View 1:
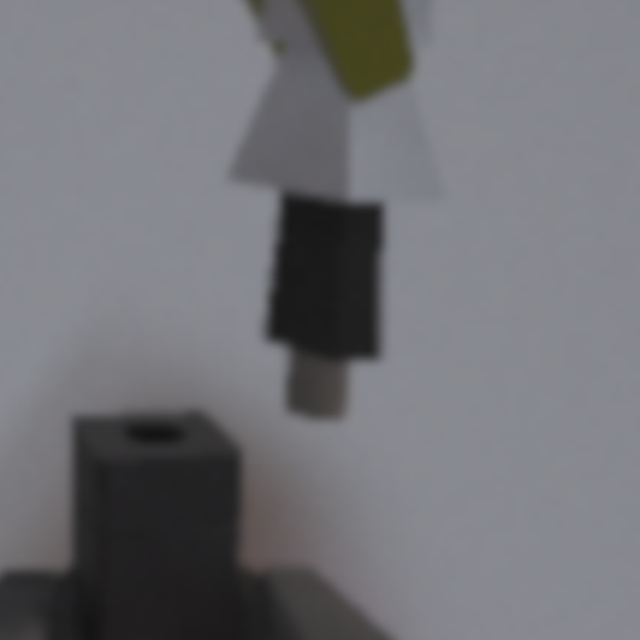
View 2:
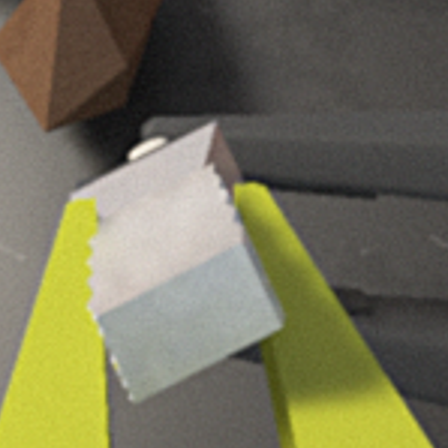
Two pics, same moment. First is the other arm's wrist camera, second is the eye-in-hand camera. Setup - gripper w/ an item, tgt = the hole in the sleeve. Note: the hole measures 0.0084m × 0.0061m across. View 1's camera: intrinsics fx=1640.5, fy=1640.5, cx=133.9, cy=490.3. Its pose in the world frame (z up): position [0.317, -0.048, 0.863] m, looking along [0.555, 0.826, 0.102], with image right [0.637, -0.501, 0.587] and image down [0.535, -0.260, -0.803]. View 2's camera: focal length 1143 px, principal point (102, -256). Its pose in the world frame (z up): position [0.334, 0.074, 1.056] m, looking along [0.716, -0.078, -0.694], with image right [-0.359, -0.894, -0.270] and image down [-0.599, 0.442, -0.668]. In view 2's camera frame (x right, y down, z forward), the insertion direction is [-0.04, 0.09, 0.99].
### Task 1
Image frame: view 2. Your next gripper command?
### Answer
Swing the item's tail end 3° to the far side, pivoting on its tip. Twist it 17° clockwise, as seen from its tail end. Move the item 5.6 mm left and 15.1 mm to the far side. Then guide it straight in.
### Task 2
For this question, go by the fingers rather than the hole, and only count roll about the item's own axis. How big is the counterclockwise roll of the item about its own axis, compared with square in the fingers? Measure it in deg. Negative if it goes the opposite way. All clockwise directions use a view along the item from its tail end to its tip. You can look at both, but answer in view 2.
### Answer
21
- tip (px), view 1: (315, 413)
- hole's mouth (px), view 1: (154, 433)
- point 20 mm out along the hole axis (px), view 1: (156, 234)
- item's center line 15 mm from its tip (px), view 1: (326, 263)
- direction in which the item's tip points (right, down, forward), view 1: [-0.04, 0.96, 0.26]
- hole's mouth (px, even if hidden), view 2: (140, 267)
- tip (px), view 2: (152, 159)
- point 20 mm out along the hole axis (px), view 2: (152, 322)
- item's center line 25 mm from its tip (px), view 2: (163, 205)
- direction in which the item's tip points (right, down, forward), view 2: [-0.01, 0.13, 0.99]
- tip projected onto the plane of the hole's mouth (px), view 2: (151, 155)
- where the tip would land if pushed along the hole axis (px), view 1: (314, 436)
